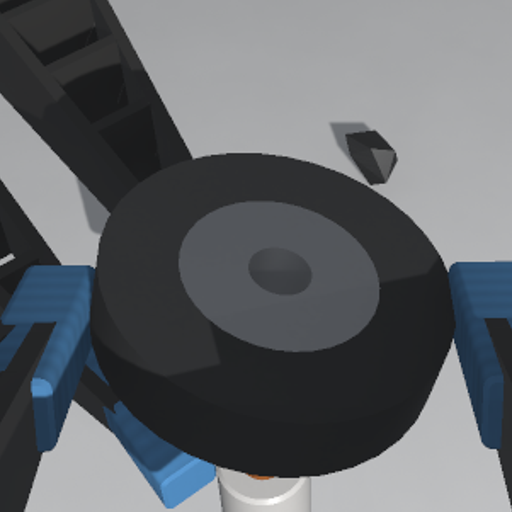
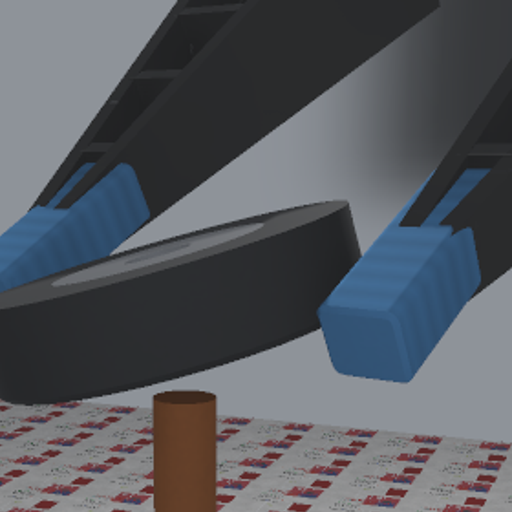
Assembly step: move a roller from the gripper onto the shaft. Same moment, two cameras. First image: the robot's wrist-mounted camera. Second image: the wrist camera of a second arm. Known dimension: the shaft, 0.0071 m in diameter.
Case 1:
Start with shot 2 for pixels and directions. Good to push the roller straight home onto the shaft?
No. Tilt the roller's tail end 15° to the right, pivoting on its leading end. Shift the roller 2.2 mm nearer to the camera. Then guide it straight on.
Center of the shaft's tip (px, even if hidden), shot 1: [254, 342]
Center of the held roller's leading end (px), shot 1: [264, 328]
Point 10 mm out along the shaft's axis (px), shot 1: [250, 297]
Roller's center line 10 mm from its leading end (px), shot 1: [280, 271]
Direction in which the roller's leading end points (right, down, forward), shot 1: [-0.20, 0.79, 0.58]
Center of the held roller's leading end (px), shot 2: [183, 343]
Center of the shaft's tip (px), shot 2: [184, 397]
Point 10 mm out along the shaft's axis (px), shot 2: [183, 306]
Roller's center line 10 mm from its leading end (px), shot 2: [157, 255]
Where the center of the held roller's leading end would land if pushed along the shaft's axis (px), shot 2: [183, 392]
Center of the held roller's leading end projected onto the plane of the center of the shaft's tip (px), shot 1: [265, 353]
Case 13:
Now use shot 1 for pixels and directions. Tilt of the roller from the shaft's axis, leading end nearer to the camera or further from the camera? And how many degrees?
8° nearer
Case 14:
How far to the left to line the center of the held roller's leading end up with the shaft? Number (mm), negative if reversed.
1.4
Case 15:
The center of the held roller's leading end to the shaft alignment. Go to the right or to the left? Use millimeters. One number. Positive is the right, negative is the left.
-1.4
